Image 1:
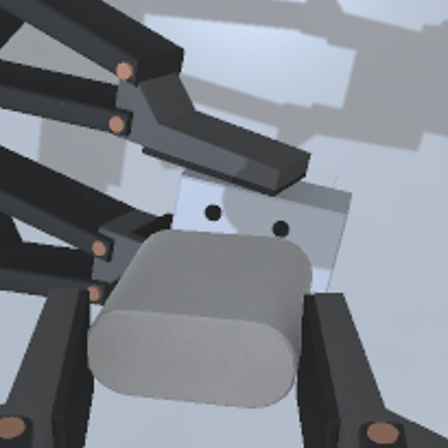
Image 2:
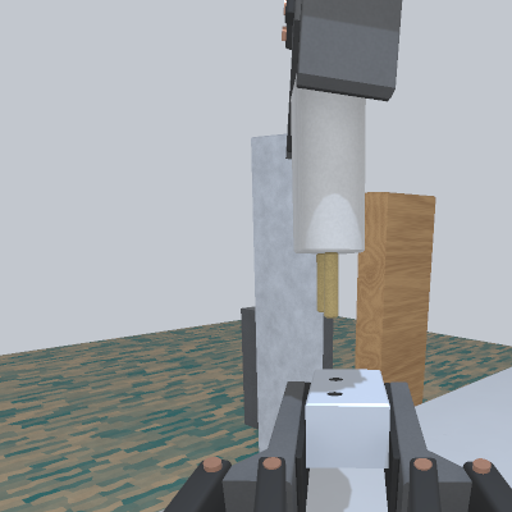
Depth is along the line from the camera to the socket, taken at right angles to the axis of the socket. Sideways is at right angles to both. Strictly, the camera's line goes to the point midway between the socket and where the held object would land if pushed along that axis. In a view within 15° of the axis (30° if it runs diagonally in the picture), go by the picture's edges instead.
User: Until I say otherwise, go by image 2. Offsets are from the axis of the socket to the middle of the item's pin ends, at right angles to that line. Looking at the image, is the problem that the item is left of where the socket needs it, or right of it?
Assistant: It's left of it.
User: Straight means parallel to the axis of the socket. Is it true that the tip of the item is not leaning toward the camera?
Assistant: No
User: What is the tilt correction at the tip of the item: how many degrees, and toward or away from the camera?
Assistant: 2° away from the camera
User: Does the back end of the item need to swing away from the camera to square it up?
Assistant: No
